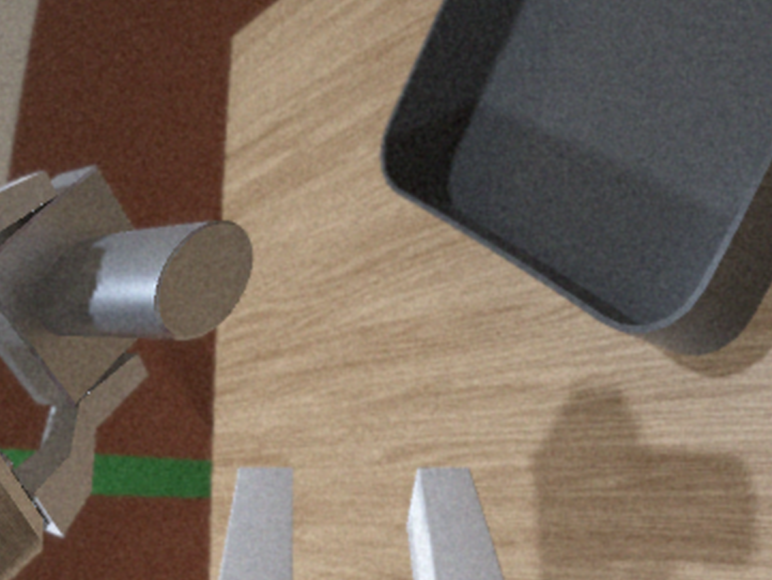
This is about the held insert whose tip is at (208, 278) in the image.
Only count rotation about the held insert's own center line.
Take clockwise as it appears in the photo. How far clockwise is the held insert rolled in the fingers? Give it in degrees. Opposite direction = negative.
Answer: -8
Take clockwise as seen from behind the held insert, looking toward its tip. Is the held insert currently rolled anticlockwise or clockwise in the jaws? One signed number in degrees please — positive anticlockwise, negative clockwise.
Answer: -8
